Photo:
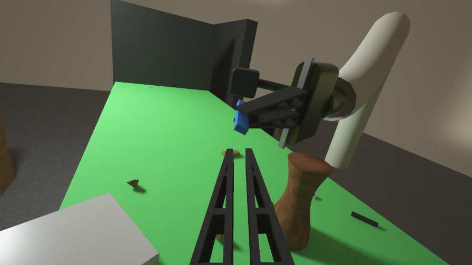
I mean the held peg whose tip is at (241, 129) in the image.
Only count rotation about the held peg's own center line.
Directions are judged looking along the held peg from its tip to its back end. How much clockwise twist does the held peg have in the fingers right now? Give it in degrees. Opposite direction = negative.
18

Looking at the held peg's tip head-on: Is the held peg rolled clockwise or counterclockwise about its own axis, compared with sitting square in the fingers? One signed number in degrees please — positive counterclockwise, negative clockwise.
-18

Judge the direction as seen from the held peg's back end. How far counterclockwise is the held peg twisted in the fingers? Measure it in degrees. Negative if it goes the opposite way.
18

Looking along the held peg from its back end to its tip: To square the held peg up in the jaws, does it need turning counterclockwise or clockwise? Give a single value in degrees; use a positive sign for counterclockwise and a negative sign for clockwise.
-18
